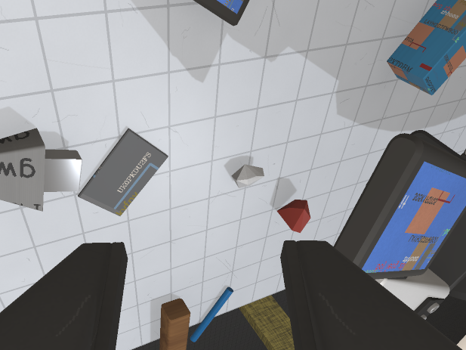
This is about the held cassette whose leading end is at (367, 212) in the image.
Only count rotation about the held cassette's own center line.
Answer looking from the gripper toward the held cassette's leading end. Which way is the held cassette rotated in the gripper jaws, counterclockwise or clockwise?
clockwise
